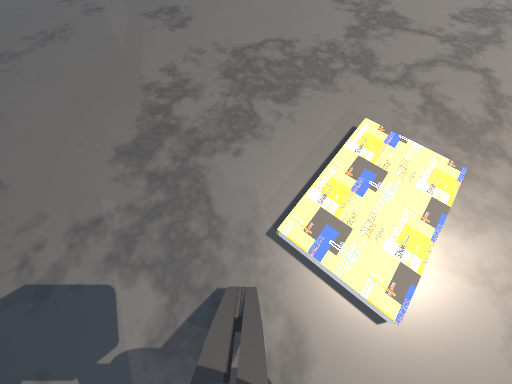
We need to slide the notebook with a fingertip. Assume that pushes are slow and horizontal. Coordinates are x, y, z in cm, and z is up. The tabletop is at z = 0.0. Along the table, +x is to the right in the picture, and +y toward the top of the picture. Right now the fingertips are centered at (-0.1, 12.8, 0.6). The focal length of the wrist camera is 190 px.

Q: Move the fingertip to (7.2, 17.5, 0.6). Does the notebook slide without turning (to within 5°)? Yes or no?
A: Yes
